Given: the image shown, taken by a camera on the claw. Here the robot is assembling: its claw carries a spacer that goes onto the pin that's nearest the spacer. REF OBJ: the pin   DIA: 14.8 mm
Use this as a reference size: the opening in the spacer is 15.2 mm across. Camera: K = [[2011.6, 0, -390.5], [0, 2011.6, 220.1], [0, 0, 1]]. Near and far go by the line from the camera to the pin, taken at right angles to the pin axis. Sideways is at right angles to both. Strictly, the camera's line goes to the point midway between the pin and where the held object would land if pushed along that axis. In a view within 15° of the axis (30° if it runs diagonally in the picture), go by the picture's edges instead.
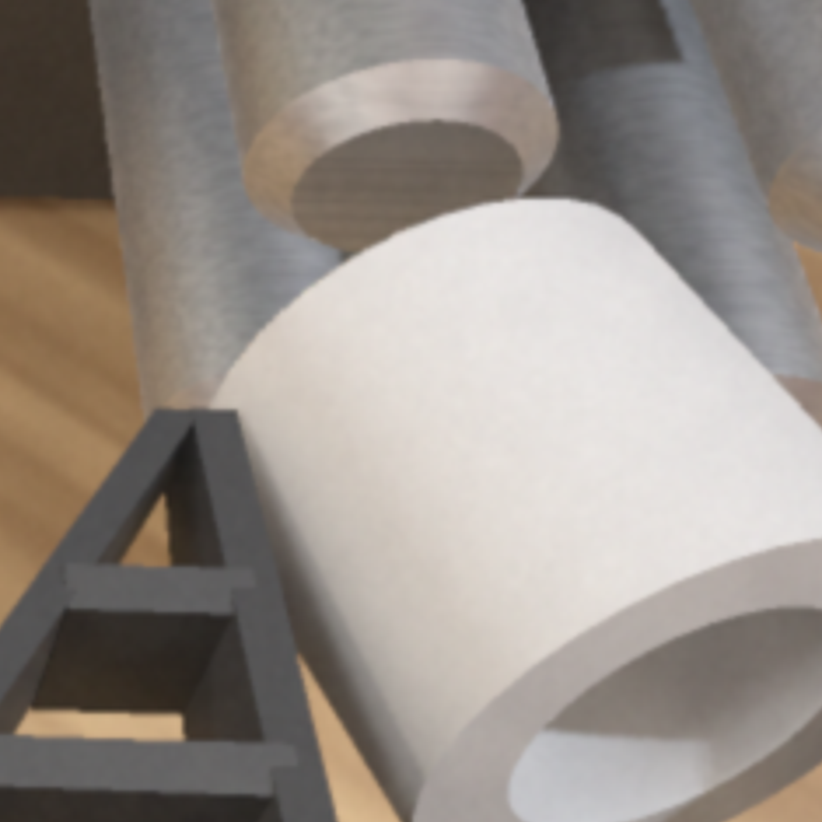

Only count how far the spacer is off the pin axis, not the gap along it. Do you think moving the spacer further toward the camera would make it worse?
No
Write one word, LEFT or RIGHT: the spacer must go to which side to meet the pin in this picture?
RIGHT
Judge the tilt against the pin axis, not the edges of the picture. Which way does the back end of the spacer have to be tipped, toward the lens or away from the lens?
Away from the lens
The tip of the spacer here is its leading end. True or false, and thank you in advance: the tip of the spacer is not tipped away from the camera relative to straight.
False
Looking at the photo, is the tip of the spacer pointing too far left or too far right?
It's pointing too far left.
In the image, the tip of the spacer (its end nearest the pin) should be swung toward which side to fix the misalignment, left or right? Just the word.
right
